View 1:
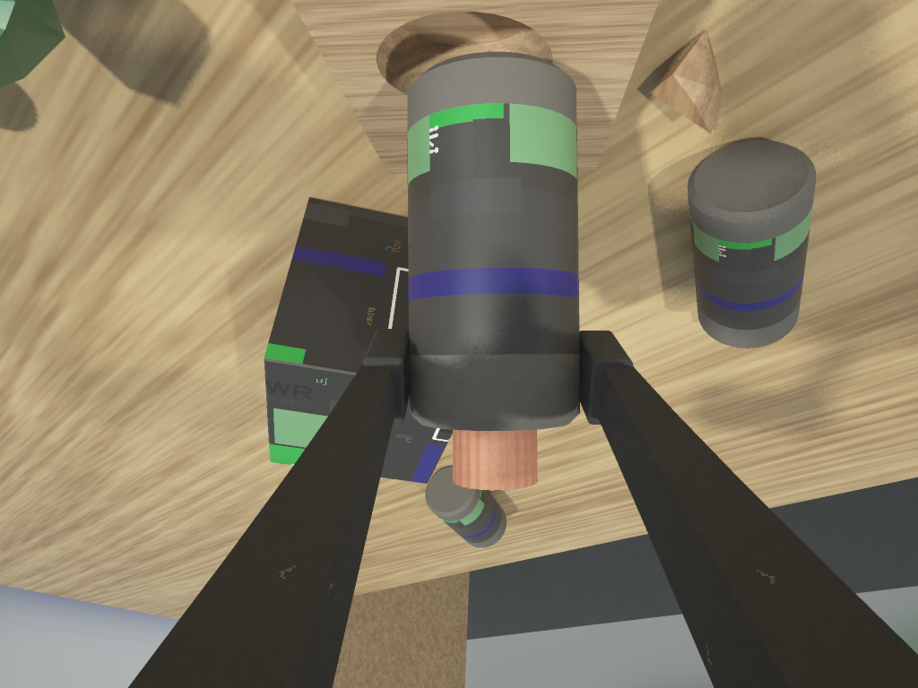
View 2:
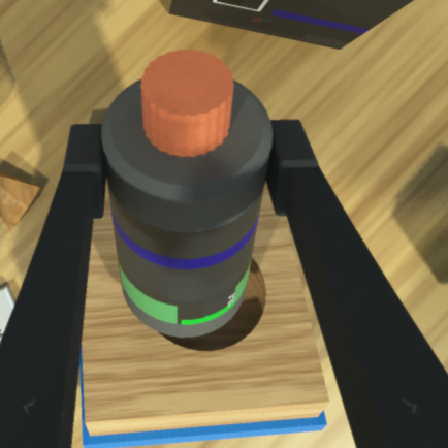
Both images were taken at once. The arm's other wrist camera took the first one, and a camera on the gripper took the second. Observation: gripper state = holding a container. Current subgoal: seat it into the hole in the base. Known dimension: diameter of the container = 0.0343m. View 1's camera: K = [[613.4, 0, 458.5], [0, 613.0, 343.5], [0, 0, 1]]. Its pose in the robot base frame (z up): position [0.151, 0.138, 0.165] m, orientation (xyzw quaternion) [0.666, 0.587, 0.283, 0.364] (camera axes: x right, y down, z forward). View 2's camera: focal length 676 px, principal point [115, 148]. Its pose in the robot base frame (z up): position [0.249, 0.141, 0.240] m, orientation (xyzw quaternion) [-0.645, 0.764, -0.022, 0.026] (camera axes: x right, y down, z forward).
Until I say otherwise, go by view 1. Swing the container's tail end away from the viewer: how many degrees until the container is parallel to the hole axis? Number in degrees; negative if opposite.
-3.8
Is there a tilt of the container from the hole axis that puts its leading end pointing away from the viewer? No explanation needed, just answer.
No
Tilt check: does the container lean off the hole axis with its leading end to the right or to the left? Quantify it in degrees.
Left, 0.9°
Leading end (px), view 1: [491, 87]
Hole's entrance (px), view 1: [464, 65]
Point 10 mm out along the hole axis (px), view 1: [464, 112]
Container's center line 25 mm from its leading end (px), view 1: [492, 209]
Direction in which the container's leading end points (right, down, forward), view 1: [-0.01, -1.00, 0.02]
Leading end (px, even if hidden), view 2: [182, 281]
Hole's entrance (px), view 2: [201, 288]
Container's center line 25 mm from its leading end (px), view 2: [183, 234]
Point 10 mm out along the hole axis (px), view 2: [203, 273]
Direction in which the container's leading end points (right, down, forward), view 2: [0.07, 0.62, 0.78]
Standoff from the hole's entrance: 4.6 mm
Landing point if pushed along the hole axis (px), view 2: [182, 287]
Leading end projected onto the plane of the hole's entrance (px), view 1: [491, 66]
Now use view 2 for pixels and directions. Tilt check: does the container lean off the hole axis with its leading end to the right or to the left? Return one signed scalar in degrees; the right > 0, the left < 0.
1.5
